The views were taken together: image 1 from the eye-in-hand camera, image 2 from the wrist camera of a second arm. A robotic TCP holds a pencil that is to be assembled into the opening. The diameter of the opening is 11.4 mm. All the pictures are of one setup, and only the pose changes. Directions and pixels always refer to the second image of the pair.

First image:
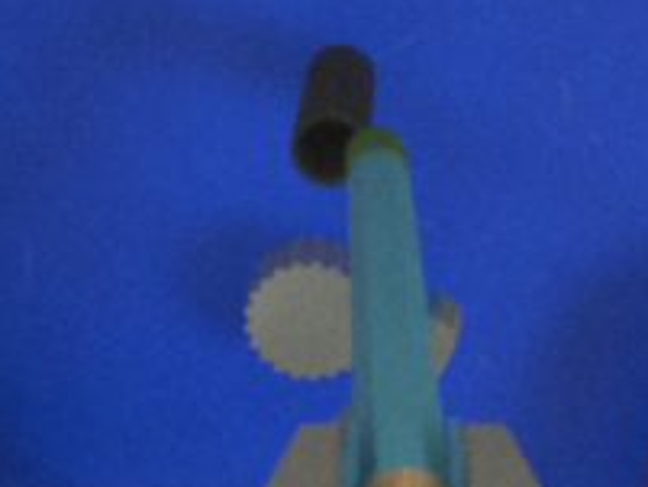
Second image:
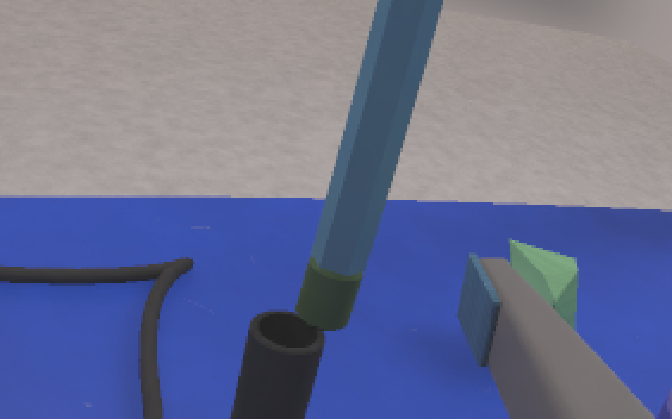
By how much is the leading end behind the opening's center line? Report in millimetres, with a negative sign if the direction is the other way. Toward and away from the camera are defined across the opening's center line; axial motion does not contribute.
+6
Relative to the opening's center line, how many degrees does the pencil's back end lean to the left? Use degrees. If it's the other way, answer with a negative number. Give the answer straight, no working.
-2.4
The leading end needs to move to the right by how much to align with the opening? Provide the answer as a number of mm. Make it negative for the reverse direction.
-5
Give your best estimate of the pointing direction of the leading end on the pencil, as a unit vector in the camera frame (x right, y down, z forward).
[-0.18, 0.84, 0.51]

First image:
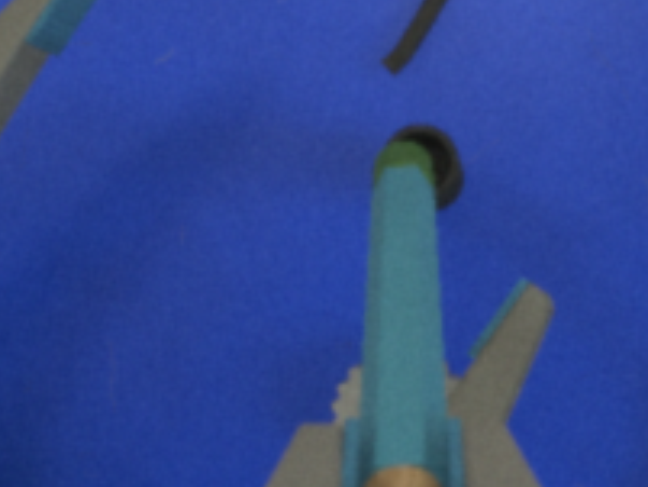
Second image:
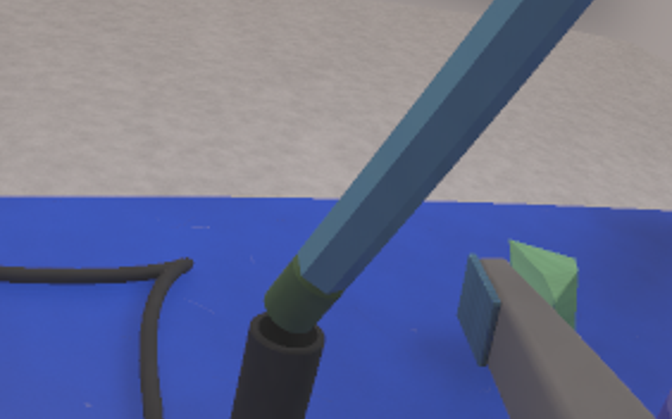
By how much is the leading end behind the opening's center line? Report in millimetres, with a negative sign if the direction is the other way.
-3
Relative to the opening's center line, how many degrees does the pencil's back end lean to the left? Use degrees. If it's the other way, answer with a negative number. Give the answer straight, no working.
-20.2
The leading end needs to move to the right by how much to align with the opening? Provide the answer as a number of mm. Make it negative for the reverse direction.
+1
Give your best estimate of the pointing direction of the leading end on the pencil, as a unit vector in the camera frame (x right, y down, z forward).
[-0.40, 0.58, 0.71]

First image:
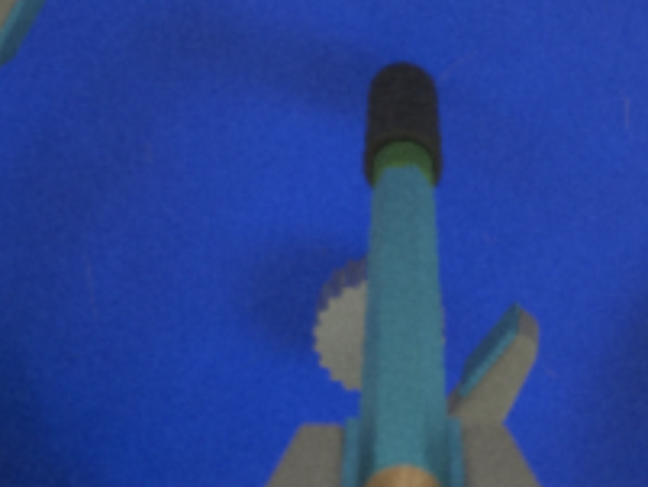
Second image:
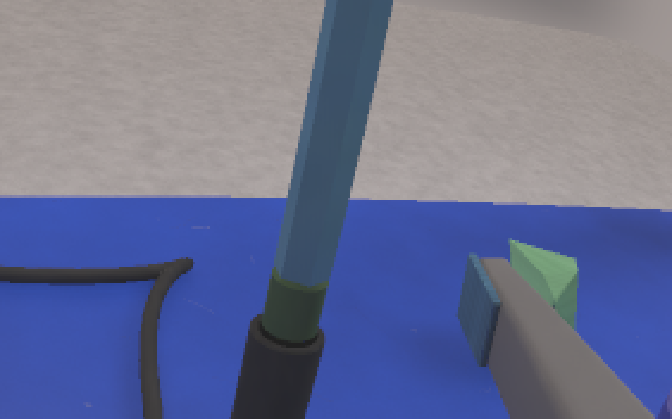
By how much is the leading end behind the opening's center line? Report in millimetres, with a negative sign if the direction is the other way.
0
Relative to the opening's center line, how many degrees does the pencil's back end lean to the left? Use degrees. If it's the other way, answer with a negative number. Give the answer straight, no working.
0.0
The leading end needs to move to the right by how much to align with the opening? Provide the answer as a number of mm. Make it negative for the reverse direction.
0
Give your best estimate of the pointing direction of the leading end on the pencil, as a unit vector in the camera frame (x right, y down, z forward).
[-0.13, 0.84, 0.52]
